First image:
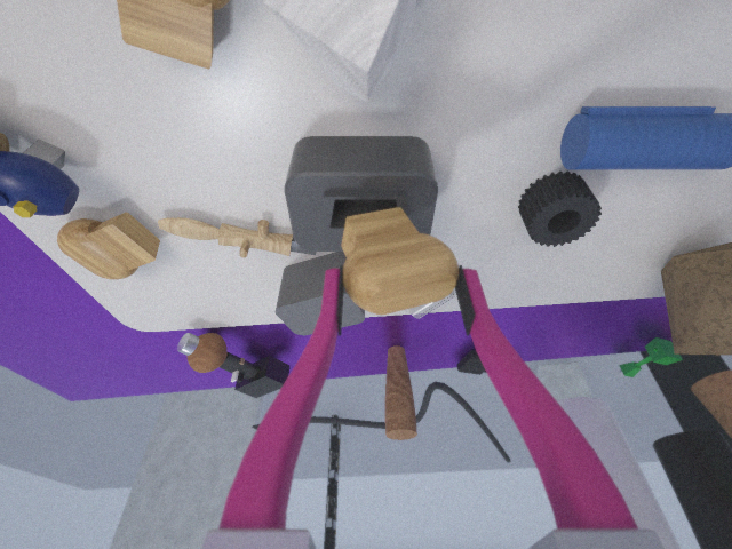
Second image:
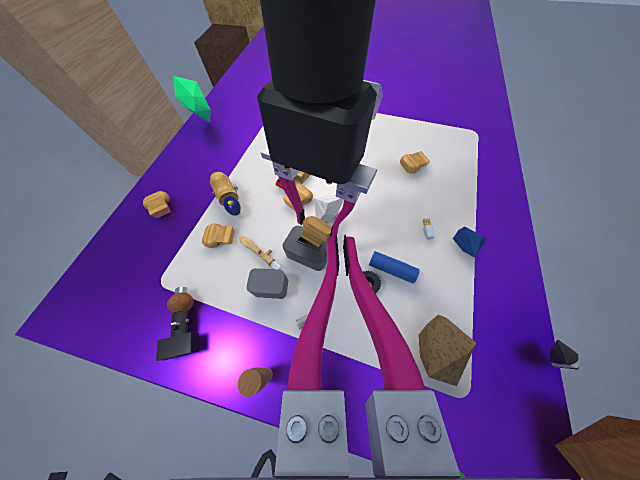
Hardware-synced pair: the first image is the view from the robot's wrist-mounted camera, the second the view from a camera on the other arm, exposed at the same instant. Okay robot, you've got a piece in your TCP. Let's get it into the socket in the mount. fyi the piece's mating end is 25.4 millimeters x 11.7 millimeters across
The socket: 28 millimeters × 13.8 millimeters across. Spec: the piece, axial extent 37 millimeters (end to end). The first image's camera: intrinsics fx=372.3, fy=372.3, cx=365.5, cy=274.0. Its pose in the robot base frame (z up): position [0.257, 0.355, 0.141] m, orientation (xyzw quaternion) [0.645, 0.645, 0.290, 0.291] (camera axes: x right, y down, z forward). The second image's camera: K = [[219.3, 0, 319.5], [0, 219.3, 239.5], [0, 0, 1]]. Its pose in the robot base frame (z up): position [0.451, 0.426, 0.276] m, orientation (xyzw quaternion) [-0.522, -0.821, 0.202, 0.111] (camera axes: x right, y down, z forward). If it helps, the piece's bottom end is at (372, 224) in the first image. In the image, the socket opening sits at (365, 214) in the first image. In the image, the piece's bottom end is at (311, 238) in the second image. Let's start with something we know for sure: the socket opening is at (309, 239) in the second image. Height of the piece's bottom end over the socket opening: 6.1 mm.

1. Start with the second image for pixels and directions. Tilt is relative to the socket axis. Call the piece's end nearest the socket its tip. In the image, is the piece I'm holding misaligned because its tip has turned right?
No
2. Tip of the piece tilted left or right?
Left
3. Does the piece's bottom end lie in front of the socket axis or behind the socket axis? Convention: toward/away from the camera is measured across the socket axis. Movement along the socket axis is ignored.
in front
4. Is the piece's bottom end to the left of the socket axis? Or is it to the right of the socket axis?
right
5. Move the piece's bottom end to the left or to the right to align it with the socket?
left
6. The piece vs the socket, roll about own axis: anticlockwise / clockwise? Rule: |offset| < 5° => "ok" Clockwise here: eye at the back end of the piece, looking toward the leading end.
ok
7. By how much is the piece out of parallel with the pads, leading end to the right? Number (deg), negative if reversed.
-18.2
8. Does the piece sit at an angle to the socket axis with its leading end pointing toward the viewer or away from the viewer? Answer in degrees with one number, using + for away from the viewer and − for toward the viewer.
6.0
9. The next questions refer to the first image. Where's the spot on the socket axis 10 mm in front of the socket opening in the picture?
(365, 232)
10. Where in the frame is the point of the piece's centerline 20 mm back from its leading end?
(392, 258)
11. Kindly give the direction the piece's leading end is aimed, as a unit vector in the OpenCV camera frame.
[-0.31, -0.65, 0.69]
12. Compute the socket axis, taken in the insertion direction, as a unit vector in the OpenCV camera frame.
[0.00, -0.75, 0.66]
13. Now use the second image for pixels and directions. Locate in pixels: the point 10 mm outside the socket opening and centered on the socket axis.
(309, 236)
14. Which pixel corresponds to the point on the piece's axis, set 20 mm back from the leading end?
(316, 231)
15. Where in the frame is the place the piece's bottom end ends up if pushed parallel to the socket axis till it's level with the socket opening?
(311, 240)
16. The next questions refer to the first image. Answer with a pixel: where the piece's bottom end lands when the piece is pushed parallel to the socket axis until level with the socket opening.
(372, 214)
